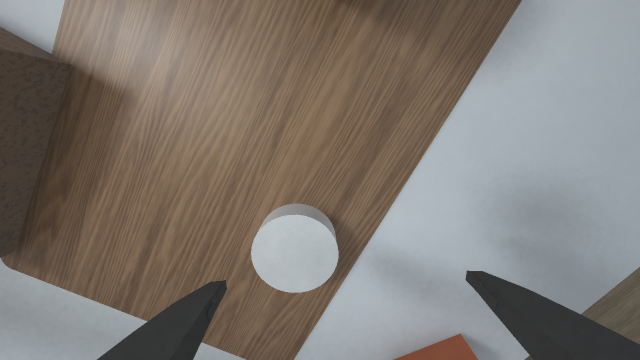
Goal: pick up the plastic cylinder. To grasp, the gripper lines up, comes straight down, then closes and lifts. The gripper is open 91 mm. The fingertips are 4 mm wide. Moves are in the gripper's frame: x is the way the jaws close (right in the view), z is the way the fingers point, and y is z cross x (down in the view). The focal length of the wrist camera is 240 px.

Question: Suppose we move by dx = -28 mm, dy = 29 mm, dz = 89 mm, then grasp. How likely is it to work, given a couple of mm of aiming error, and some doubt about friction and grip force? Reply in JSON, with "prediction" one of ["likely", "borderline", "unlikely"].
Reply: {"prediction": "likely"}

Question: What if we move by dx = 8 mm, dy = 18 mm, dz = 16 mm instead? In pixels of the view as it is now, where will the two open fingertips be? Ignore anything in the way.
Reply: (260, 294) and (455, 287)

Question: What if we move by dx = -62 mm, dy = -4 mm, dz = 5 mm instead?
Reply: (72, 272) and (304, 263)
